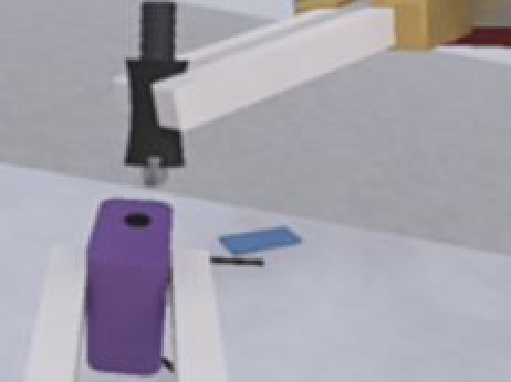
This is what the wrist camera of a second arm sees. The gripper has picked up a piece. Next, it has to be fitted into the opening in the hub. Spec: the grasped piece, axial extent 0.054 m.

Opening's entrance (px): (137, 220)
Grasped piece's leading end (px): (153, 184)
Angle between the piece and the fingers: 74 degrees
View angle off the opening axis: 60 degrees
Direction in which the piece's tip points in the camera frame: [-0.01, 0.97, 0.23]
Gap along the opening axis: 9 mm
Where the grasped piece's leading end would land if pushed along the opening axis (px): (152, 210)
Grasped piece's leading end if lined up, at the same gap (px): (138, 194)

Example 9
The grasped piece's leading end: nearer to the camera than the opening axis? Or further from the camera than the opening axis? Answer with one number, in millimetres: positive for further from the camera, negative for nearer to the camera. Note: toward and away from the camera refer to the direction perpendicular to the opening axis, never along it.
+7

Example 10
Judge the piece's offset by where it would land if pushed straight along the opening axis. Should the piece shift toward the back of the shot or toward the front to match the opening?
Toward the front

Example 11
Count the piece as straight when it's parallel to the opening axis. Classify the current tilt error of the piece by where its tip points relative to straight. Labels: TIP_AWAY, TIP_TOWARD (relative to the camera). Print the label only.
TIP_TOWARD

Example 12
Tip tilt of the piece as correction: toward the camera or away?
As correction, the tip should be tilted 15° away from the camera.
